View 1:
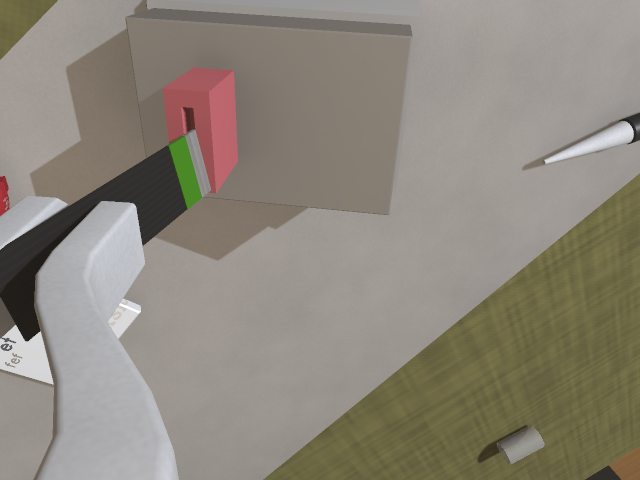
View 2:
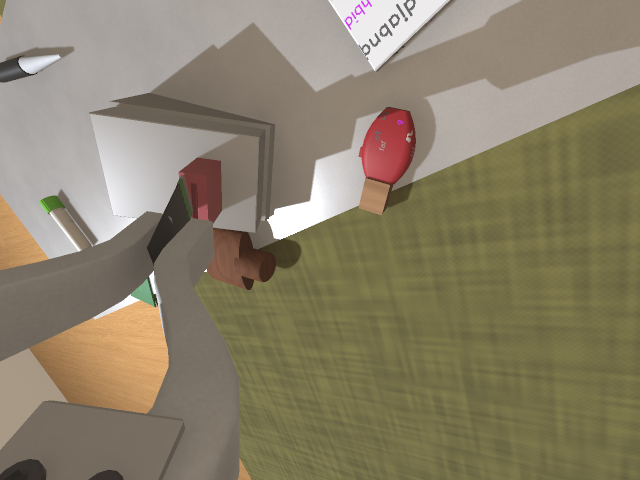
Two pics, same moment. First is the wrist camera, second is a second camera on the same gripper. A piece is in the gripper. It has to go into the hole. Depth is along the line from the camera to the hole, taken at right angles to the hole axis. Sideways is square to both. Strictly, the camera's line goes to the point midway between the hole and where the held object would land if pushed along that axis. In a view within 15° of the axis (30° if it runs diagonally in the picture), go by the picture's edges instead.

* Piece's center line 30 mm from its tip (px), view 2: (174, 228)
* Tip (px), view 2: (187, 193)
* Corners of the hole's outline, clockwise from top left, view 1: (182, 108), (192, 109), (198, 176), (189, 175)
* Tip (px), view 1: (201, 160)
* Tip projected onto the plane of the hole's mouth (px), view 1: (202, 160)
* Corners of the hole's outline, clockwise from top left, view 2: (190, 183), (195, 184), (198, 220), (193, 220)
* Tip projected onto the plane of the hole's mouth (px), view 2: (187, 193)
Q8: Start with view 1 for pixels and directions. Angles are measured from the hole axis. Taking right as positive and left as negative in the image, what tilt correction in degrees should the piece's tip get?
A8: -14°
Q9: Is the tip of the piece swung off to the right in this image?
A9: Yes.
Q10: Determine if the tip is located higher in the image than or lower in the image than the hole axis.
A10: Lower
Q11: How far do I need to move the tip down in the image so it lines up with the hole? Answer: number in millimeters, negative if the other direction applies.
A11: -4.0
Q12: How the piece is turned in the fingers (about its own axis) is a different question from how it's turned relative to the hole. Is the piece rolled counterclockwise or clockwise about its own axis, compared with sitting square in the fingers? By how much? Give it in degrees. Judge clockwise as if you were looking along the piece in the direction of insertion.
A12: Counterclockwise, 11°
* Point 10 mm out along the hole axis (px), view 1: (174, 160)
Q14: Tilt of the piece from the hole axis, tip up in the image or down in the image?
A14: Up
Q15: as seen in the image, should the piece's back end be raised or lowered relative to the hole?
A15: it should be raised.
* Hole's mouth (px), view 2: (194, 202)
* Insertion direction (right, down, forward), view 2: [0.00, -0.51, 0.86]
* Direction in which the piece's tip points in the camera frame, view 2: [-0.24, -0.49, 0.84]
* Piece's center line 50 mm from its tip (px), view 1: (27, 287)
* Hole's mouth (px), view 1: (190, 143)
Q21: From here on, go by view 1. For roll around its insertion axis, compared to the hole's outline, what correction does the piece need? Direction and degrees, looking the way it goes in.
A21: Clockwise 10°
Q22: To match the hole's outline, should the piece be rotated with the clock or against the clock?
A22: with
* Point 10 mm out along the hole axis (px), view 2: (184, 213)
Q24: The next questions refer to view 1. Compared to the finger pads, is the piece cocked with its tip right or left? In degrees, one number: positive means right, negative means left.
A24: 17
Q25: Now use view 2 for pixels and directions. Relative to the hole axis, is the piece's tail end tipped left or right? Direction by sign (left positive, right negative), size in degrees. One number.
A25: -9
